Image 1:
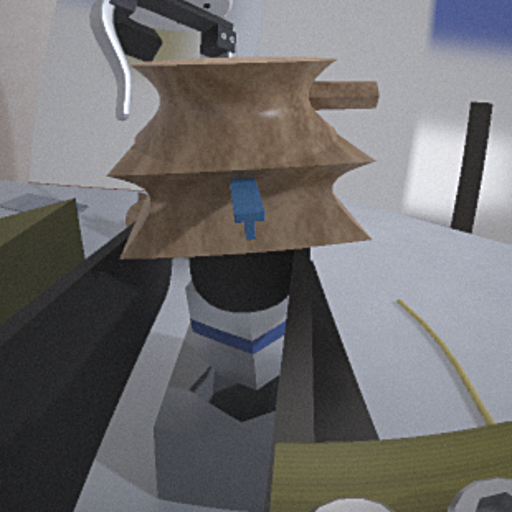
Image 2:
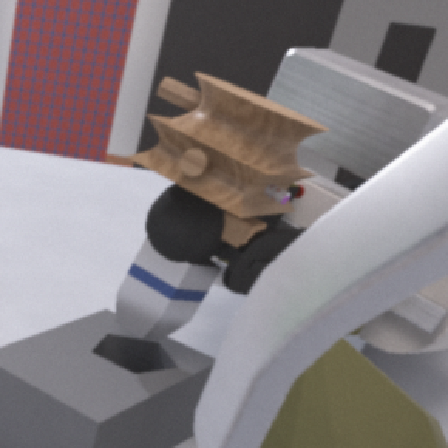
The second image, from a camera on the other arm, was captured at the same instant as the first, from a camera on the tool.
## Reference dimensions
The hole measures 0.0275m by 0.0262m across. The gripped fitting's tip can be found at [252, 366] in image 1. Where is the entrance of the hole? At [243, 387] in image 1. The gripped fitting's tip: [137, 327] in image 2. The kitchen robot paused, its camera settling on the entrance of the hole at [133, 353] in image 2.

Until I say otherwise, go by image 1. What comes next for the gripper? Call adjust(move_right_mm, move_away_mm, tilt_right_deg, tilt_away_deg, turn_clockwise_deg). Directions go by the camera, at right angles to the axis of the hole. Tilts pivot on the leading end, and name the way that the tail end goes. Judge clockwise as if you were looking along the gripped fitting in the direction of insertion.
adjust(-1.7, 1.0, 10, 11, 7)
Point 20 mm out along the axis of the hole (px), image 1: [251, 324]
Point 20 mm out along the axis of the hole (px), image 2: [148, 296]
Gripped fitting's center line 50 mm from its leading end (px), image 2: [218, 181]
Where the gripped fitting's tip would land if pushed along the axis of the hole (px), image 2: [131, 350]
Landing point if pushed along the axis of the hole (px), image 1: [249, 390]
